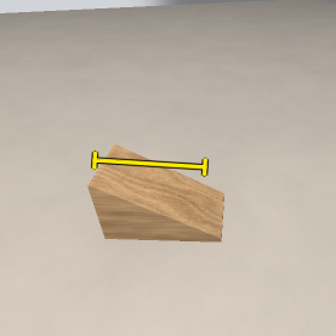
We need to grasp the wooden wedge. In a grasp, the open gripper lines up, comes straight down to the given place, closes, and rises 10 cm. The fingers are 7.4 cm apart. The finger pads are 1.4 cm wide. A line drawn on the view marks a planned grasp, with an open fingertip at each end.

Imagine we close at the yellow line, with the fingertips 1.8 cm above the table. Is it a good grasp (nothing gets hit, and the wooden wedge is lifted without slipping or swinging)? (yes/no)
no
